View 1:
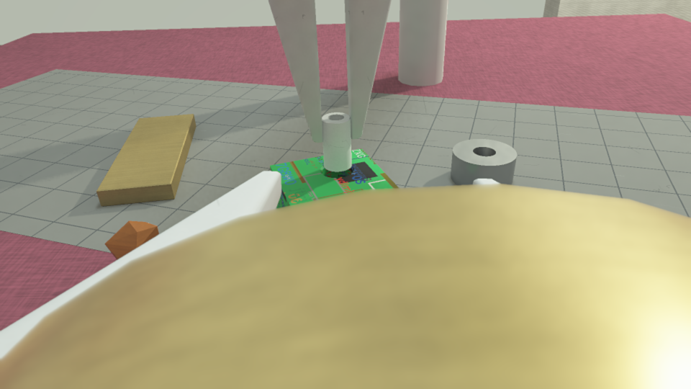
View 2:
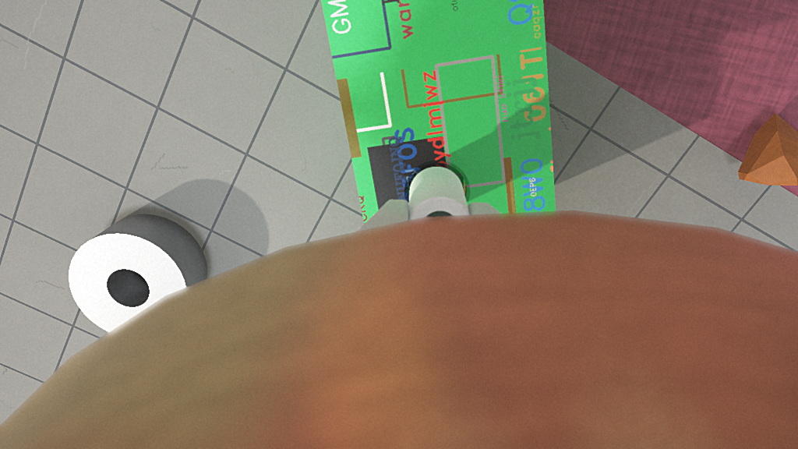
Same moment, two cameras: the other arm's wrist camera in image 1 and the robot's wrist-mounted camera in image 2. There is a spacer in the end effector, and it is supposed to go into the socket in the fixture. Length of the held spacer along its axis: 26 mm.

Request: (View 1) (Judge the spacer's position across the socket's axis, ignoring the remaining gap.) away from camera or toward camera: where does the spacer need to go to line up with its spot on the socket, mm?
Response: away from camera, 1 mm
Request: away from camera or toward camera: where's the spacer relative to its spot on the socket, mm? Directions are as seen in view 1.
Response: toward camera, 1 mm
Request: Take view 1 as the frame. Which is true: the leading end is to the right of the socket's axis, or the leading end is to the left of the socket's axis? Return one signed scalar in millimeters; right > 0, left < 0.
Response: 0
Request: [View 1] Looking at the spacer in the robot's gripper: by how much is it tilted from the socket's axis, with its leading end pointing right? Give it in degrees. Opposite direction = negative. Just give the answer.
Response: 0
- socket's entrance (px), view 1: (337, 169)
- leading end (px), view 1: (337, 165)
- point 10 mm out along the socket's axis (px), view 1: (336, 151)
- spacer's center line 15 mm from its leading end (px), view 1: (336, 137)
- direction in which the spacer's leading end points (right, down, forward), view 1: [0.03, 0.86, 0.50]
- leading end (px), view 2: (436, 192)
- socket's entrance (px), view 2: (437, 192)
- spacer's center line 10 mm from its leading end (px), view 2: (437, 204)
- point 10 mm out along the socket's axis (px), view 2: (438, 204)
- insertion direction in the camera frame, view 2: [0.02, -0.35, 0.94]
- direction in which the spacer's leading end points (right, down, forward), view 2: [0.03, -0.35, 0.94]
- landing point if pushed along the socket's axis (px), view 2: (435, 189)
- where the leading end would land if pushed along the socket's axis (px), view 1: (338, 170)
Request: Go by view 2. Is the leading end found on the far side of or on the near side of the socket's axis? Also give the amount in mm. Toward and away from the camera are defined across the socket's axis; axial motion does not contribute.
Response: 1 mm to the near side
